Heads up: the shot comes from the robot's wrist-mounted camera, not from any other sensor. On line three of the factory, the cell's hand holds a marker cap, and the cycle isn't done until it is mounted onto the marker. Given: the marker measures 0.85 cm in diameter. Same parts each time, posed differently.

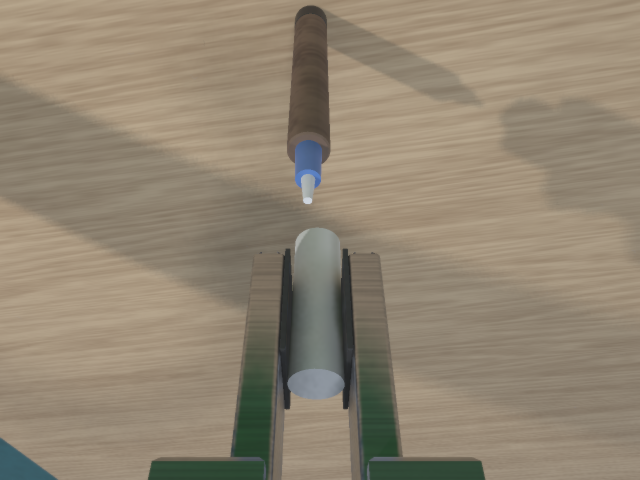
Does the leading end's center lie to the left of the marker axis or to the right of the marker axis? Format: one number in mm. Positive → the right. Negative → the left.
2.8
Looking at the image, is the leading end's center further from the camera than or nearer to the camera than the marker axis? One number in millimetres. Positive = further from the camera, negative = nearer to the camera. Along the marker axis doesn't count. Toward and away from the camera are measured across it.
-0.2
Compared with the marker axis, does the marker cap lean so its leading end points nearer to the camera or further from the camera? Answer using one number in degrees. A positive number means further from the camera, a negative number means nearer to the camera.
2

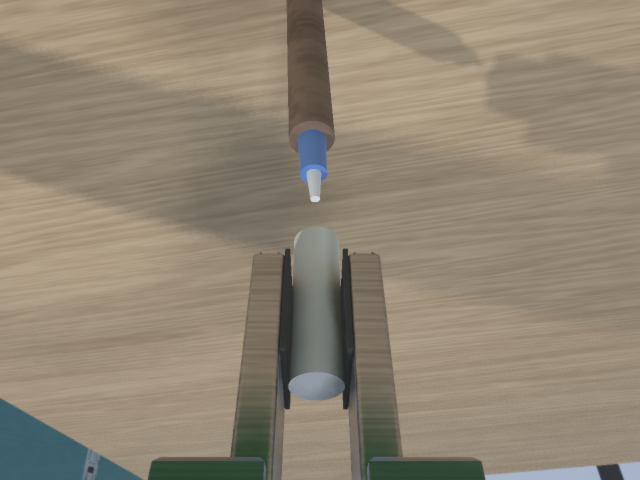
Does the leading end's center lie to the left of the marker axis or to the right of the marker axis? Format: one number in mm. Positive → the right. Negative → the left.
-0.3
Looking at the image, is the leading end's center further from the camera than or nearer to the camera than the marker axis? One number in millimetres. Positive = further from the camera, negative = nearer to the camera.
2.4
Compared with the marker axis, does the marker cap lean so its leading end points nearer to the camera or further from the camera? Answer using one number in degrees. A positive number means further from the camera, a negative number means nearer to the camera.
7

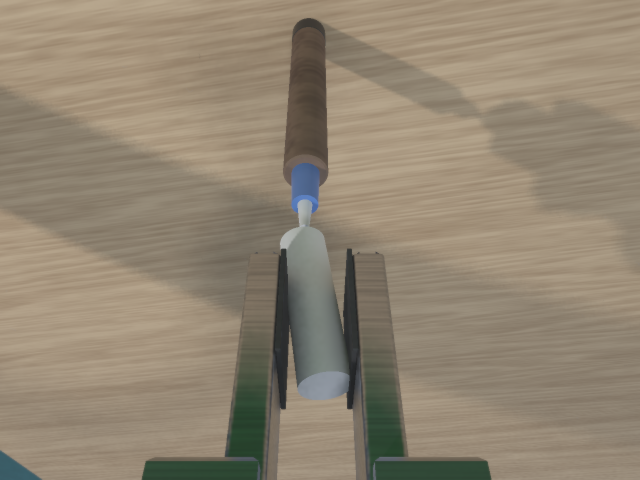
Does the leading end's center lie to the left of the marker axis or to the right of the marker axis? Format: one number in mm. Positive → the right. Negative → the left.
-0.5
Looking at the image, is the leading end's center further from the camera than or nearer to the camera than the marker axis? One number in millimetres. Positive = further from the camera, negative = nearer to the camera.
-2.4
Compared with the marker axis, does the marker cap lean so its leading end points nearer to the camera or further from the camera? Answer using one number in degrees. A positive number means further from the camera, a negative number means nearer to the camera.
0

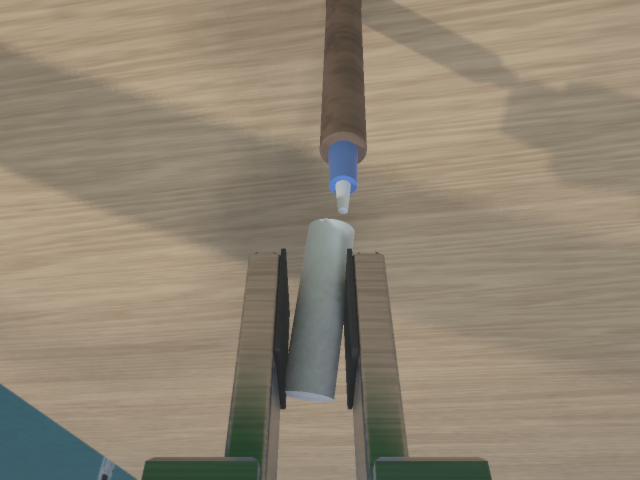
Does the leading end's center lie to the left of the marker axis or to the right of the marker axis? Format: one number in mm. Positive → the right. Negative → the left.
-2.8
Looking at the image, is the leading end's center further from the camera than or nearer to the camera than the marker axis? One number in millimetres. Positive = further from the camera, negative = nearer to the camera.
-1.1
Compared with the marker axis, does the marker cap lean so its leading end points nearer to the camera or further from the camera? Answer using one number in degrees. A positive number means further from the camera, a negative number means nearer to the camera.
-14

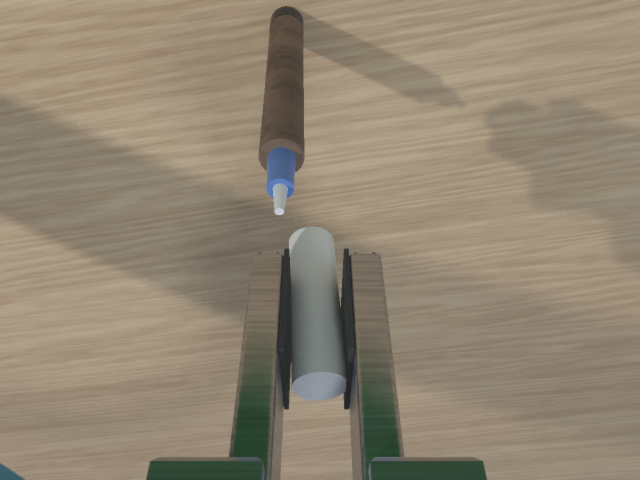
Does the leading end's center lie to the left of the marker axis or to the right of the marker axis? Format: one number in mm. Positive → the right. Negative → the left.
8.4
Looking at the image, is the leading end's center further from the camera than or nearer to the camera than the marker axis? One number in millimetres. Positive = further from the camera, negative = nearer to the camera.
1.7
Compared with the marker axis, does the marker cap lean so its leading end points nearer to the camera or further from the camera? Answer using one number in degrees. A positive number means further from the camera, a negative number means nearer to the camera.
0

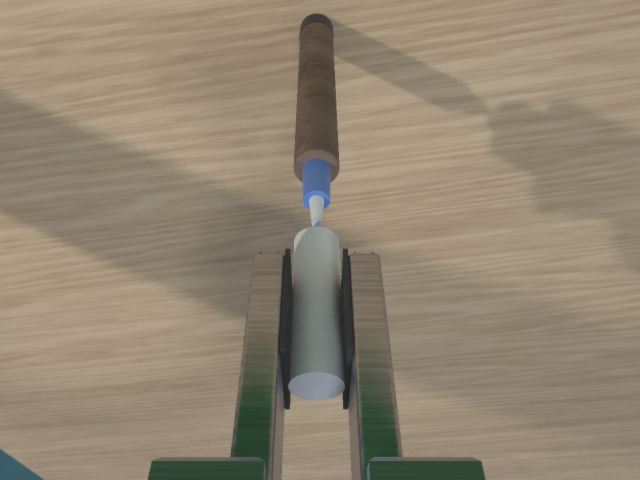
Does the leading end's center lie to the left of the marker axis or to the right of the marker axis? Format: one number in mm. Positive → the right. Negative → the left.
0.0
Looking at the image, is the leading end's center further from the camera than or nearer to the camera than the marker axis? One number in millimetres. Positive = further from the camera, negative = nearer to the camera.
0.0
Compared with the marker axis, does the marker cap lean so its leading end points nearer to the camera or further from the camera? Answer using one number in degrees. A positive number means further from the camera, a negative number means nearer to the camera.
0

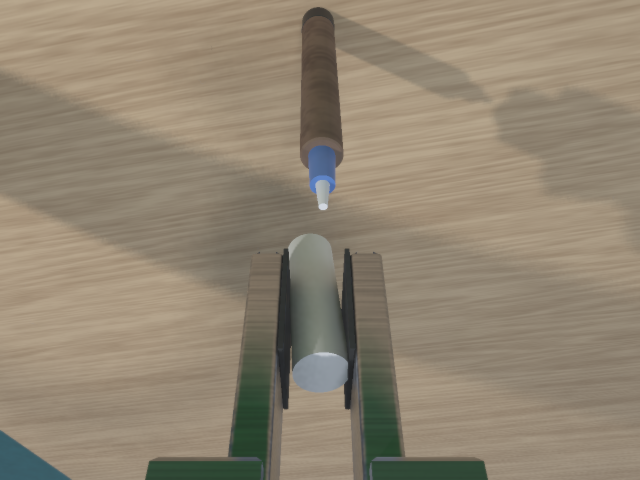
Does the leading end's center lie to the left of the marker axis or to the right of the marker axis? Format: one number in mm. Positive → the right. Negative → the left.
-3.9
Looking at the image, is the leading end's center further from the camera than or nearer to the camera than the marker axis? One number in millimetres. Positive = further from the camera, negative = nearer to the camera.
0.6
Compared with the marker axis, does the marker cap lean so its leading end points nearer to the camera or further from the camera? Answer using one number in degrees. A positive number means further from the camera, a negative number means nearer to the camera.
12

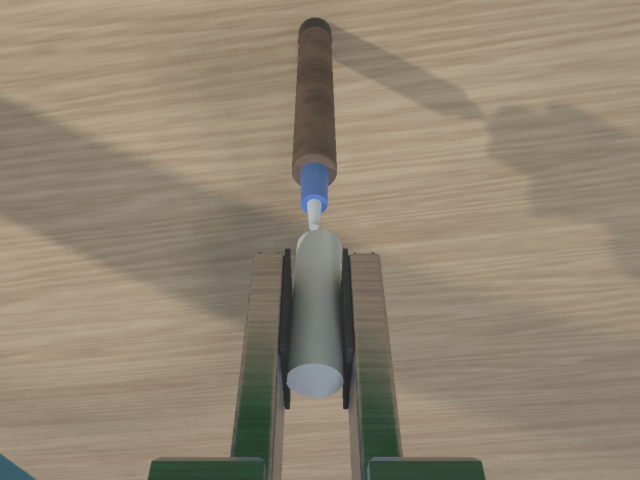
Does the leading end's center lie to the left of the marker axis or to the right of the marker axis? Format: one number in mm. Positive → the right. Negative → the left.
1.3
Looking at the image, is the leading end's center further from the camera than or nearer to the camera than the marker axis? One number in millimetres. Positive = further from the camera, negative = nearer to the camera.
-0.6
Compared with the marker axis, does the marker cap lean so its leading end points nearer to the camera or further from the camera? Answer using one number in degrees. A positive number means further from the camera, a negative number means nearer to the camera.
5
